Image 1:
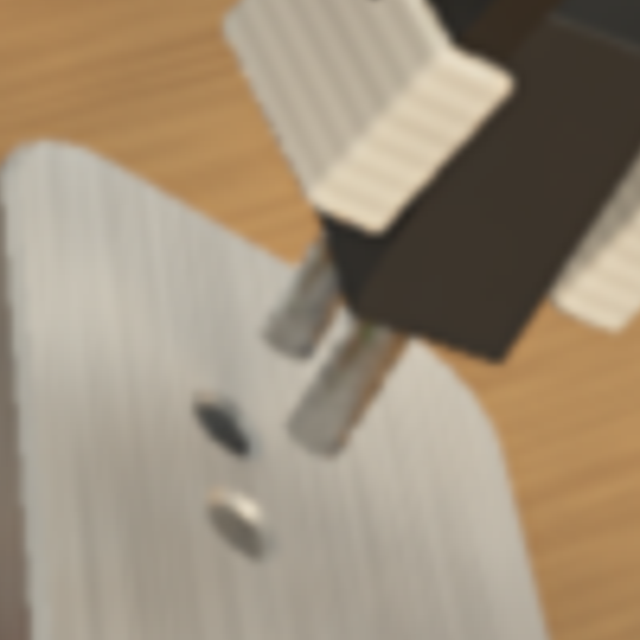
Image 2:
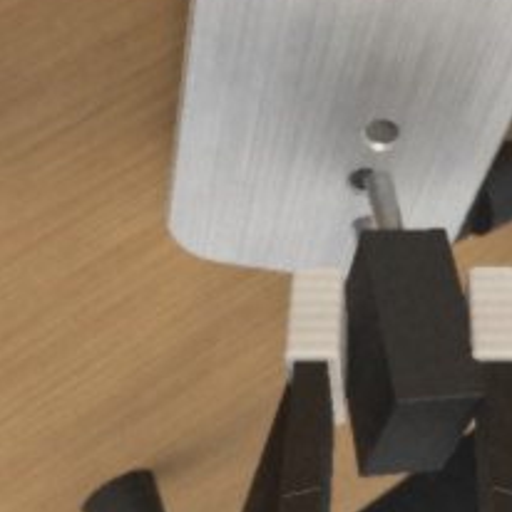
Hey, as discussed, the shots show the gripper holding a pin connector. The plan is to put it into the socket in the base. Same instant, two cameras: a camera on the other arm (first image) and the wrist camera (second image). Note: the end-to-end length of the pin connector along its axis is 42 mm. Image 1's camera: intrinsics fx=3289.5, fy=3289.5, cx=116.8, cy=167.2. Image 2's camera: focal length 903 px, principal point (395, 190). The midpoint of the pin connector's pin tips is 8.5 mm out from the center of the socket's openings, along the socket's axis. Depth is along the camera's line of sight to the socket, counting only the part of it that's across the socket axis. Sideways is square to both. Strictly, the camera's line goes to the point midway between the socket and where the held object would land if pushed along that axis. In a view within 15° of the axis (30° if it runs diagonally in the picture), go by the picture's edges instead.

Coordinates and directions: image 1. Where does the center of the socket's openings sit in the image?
(234, 473)

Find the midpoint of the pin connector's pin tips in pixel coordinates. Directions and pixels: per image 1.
(299, 389)

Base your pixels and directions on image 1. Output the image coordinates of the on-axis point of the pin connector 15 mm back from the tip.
(392, 240)

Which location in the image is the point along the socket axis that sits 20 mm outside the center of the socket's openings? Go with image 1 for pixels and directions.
(397, 304)

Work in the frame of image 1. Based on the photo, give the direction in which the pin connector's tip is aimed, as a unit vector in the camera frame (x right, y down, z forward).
[-0.44, 0.77, 0.46]

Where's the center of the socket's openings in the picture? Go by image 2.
(373, 159)

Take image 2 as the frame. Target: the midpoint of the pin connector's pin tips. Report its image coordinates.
(370, 202)

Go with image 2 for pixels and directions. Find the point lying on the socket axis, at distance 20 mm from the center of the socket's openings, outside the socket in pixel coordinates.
(373, 248)

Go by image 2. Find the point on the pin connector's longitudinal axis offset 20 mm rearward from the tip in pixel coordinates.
(392, 303)

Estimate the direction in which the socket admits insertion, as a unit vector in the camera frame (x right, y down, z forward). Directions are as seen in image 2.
[-0.01, -0.73, 0.68]

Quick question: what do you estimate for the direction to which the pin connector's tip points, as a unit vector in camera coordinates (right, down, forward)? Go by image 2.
[-0.18, -0.78, 0.60]

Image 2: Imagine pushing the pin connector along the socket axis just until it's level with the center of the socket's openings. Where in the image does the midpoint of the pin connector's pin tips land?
(371, 166)

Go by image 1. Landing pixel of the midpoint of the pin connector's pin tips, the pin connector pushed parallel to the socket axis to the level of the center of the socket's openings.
(232, 458)

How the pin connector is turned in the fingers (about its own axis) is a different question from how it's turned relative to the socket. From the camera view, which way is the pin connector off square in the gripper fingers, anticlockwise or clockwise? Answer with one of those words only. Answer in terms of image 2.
clockwise

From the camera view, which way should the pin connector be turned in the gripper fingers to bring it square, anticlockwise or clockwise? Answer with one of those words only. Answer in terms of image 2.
anticlockwise

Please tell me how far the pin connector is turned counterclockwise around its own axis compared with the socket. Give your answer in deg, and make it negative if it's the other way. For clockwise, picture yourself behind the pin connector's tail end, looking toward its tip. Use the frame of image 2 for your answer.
2.4

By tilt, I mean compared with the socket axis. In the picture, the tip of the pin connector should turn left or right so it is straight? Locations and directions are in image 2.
right

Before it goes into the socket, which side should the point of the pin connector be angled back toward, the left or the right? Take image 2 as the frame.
It should be angled back toward the right.

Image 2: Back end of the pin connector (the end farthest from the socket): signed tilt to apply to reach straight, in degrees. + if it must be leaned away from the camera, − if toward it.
-4.9°

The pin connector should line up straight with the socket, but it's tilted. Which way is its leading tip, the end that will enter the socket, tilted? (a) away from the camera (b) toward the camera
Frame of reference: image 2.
b
